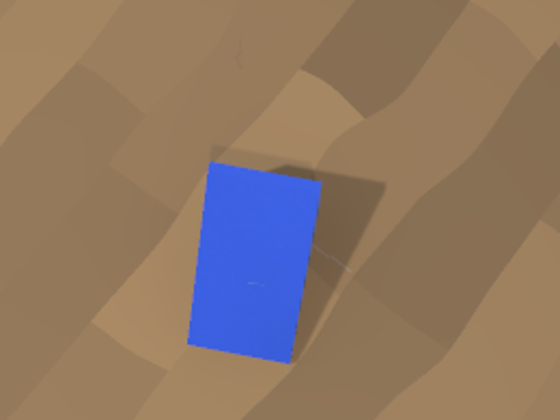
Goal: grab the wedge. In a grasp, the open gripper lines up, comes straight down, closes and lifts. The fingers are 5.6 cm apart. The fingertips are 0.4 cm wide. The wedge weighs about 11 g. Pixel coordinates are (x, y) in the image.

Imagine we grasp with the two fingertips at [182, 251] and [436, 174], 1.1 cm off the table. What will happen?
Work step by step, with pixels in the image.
Way in: clear.
The fingers overlap it by 1.5 cm from their tips.
Width at the pads: 2.6 cm
Once gripped, the pads press on it about 15° from head-on.
Weight: about 11 g
Center of mass: [257, 247], 0.5 cm horizontally from the middle of where it's gripped
The pads can hold that.
Answer: It's held firmly, and lifts cleanly.
